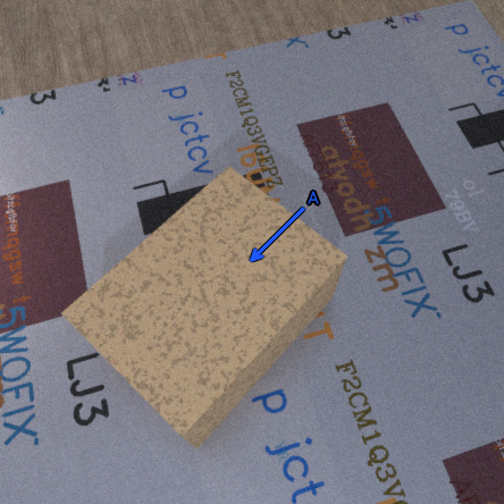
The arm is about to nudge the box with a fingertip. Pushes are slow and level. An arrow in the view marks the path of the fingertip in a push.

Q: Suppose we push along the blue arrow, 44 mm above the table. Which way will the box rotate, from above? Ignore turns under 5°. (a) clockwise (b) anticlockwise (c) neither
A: c
